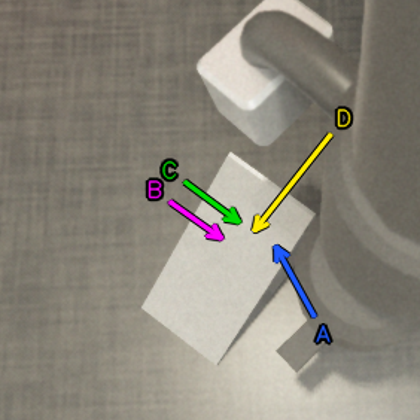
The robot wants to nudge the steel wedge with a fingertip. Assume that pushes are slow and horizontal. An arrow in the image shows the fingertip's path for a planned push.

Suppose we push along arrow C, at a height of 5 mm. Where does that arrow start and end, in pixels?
From (185, 182) to (238, 221)

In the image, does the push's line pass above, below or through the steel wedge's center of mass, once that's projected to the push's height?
Above it

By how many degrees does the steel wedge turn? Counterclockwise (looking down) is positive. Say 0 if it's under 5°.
-18
